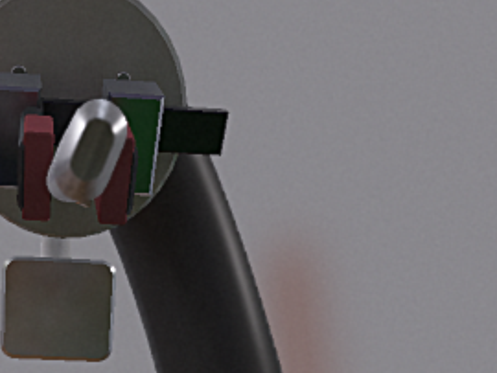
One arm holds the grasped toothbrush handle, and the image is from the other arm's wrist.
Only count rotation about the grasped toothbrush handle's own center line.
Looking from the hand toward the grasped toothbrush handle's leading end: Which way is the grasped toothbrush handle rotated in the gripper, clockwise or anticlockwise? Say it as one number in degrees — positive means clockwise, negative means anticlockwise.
-21
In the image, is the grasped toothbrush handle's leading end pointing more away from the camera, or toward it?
Toward
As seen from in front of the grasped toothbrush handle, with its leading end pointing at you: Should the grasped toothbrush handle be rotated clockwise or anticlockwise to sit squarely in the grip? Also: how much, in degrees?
Anticlockwise, 21°
